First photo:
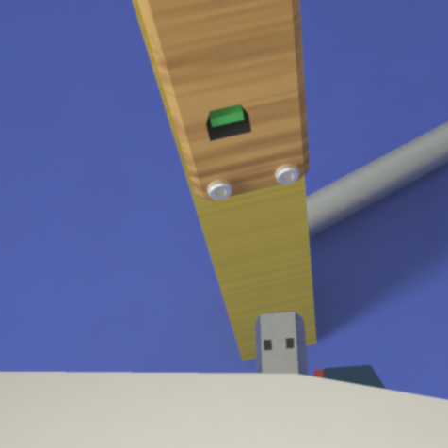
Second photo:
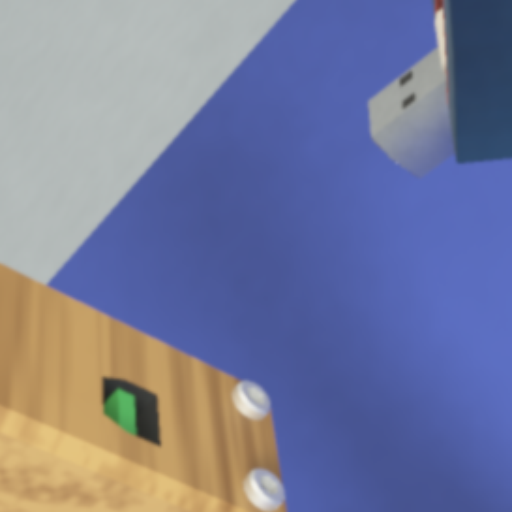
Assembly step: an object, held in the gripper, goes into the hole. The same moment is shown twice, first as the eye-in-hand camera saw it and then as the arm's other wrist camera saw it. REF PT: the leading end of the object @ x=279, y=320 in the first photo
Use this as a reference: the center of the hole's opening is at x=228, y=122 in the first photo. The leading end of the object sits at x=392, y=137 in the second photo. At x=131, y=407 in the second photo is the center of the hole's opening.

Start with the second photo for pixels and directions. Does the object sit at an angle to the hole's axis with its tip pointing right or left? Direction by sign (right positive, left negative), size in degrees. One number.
-8
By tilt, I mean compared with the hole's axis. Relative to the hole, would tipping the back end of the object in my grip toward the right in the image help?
No
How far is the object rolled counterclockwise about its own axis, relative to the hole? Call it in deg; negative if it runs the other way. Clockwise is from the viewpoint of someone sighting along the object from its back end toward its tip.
1
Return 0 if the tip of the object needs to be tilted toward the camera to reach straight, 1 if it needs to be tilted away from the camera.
0
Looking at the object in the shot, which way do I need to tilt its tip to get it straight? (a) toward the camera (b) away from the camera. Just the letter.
a
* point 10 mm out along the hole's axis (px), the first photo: x=238, y=161
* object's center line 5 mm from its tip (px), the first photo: x=280, y=348
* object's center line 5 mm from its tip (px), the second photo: x=426, y=111
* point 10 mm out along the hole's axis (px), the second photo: x=186, y=350
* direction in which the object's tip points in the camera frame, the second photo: [-0.75, 0.56, 0.34]
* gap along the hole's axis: 44.8 mm
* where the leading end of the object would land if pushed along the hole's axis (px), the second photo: x=131, y=408
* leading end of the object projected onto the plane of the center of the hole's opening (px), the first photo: x=227, y=122
